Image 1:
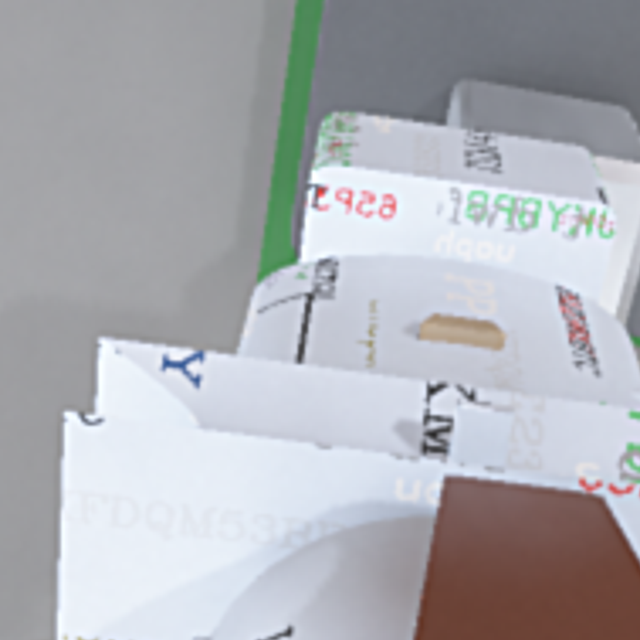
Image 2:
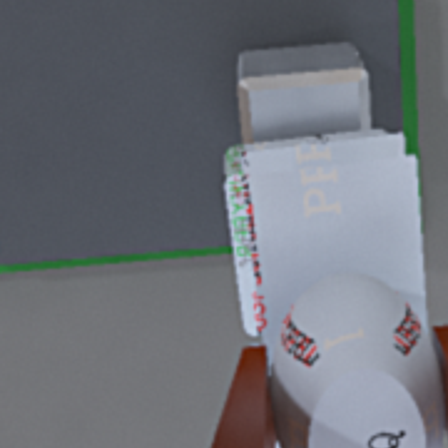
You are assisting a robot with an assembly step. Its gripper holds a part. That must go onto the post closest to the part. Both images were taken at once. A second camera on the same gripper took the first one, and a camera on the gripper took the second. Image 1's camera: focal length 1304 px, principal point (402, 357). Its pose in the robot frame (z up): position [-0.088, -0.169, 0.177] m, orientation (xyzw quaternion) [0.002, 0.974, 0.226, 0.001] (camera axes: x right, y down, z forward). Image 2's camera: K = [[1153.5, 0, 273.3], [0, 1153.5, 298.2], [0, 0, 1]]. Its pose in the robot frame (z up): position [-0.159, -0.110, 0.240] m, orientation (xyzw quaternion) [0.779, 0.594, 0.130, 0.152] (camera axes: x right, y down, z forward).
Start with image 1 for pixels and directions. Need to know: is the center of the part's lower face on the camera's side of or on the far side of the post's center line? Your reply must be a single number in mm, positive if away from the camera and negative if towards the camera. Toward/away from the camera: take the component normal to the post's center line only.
-4.3
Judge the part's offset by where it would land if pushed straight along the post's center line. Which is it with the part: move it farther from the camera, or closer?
Move it farther from the camera, 4.3 mm.
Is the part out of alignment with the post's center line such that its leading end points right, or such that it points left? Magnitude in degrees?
0°
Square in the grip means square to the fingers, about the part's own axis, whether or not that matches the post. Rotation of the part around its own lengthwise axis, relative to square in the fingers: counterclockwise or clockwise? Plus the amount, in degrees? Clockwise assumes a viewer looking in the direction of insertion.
0°
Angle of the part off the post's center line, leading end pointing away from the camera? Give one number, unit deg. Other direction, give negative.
-1
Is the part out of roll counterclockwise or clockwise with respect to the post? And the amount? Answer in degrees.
counterclockwise, 2°
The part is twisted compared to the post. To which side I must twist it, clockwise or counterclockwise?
Clockwise
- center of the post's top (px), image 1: (544, 254)
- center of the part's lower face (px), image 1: (439, 255)
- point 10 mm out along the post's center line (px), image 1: (553, 289)
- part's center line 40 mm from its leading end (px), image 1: (449, 446)
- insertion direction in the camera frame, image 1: [0.00, -0.44, 0.90]
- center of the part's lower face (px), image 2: (314, 215)
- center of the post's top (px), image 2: (307, 139)
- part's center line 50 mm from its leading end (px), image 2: (340, 330)
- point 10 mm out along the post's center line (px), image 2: (310, 155)
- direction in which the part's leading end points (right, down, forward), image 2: [-0.04, -0.39, 0.92]
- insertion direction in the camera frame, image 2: [-0.02, -0.39, 0.92]
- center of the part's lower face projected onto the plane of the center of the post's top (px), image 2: (312, 205)
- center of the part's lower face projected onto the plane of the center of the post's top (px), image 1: (438, 237)
